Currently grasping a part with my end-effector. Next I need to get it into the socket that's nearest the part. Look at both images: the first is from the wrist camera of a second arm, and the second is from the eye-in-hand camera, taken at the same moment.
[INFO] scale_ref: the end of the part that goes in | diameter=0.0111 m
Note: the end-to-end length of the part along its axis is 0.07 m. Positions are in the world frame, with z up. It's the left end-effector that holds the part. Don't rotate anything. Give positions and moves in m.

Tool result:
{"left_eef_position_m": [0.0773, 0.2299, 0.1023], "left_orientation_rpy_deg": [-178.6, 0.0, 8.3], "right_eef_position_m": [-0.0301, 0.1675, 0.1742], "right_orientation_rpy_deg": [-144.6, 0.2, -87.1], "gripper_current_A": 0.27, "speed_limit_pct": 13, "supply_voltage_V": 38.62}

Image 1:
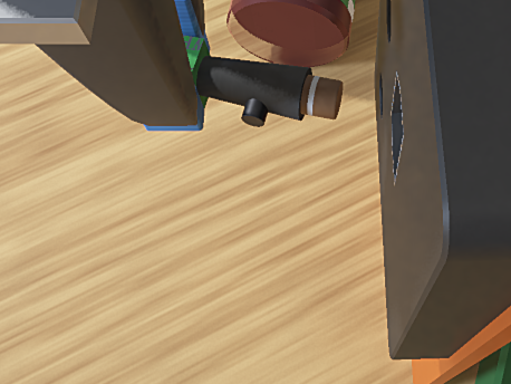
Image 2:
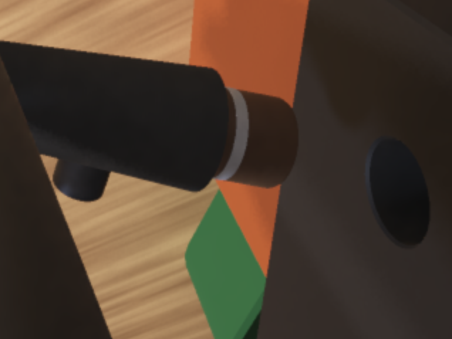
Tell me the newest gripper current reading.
0.27 A
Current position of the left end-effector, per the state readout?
[0.0773, 0.2299, 0.1023]
